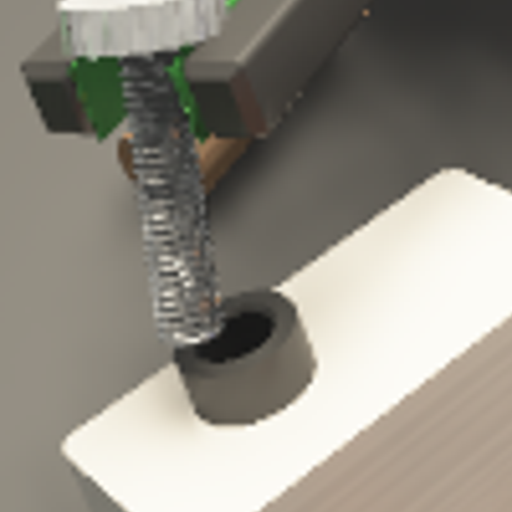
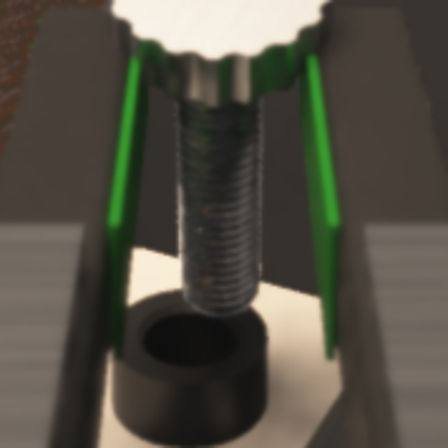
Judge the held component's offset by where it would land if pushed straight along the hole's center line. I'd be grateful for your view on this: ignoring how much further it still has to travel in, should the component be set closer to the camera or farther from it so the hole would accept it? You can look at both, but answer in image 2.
closer

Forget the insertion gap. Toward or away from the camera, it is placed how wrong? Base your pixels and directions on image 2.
Too far away from the camera

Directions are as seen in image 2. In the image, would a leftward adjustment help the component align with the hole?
Yes

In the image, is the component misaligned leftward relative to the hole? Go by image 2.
No

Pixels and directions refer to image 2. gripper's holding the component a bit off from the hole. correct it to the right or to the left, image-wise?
to the left

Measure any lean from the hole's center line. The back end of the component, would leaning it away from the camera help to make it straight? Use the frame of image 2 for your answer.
Yes

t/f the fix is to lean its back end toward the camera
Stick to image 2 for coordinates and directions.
false

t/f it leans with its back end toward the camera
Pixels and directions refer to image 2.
true
